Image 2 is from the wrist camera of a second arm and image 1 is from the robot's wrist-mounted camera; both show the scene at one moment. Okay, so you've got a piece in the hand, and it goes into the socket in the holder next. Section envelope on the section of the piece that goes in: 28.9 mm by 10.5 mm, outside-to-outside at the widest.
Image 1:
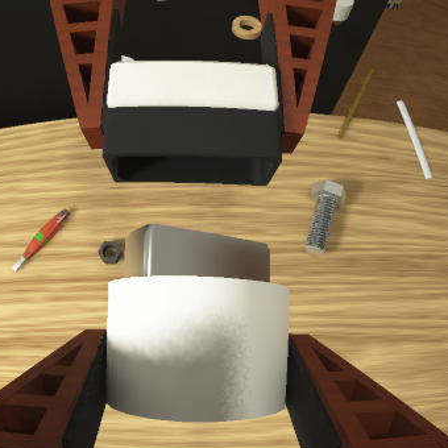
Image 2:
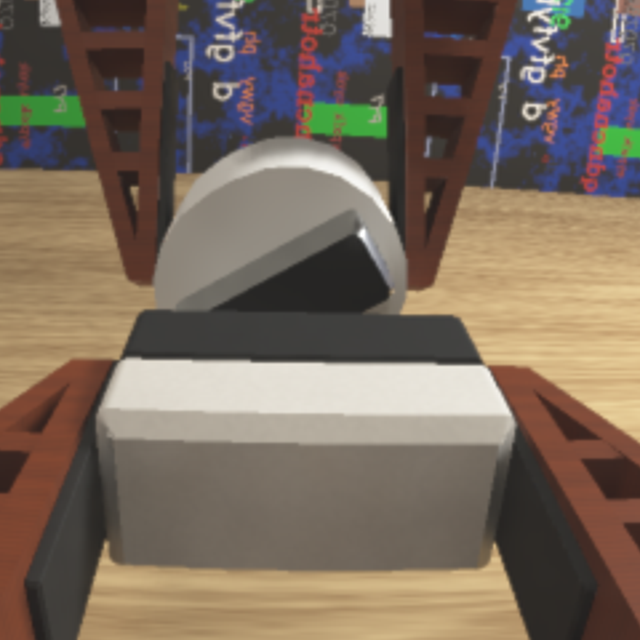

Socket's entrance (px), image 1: (191, 169)
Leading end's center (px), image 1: (201, 238)
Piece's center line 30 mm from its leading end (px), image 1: (197, 390)
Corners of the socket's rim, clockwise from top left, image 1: (108, 156), (276, 160), (262, 184), (119, 181)
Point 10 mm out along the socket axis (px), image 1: (191, 214)
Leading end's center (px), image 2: (280, 314)
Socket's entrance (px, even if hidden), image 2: (298, 383)
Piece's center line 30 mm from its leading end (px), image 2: (280, 244)
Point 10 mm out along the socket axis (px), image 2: (296, 346)
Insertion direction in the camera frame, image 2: [-0.01, 0.35, -0.94]
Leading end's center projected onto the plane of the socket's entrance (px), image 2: (280, 366)
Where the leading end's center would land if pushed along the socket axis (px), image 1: (202, 166)
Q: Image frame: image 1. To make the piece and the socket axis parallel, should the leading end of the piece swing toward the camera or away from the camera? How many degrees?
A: 0°
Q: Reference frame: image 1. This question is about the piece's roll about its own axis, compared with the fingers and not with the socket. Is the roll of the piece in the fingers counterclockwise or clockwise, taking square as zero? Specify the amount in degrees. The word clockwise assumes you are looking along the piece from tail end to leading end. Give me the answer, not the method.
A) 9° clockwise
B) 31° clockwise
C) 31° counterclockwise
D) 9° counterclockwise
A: B
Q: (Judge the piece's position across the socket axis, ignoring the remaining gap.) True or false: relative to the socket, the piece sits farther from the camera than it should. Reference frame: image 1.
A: False
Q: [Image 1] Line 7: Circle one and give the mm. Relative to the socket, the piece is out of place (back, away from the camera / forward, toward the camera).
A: Forward, toward the camera, 1.9 mm
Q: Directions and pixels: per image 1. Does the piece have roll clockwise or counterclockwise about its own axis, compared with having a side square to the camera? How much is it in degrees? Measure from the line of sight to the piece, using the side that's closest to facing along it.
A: Clockwise, 33°
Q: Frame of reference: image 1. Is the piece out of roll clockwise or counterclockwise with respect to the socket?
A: Clockwise
